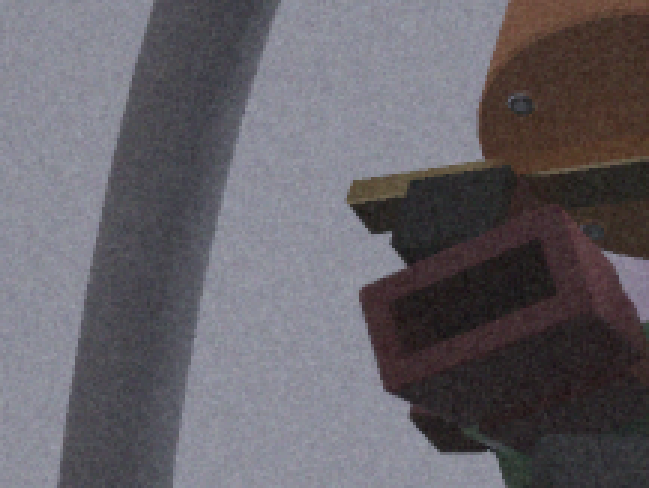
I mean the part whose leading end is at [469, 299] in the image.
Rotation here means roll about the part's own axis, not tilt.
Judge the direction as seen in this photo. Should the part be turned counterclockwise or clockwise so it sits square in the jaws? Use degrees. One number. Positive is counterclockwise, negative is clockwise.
-20.2
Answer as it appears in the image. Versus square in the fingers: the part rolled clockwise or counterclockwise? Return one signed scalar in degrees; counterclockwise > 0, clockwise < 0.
+20.2
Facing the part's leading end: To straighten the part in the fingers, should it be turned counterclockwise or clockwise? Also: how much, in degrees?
Clockwise, 20.2°
